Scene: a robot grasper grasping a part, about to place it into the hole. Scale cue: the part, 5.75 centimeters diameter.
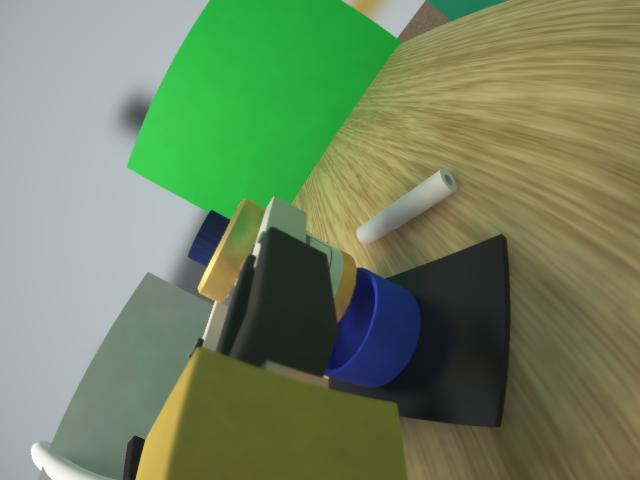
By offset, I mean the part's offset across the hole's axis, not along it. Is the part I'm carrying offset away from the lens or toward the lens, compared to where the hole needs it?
It's offset away from the lens.

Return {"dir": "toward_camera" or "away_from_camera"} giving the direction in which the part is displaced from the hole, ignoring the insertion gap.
{"dir": "away_from_camera"}

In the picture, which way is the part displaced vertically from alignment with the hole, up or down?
Up

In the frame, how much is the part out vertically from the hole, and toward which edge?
9.9 mm, toward the top edge

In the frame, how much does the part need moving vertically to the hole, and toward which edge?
9.9 mm, toward the bottom edge
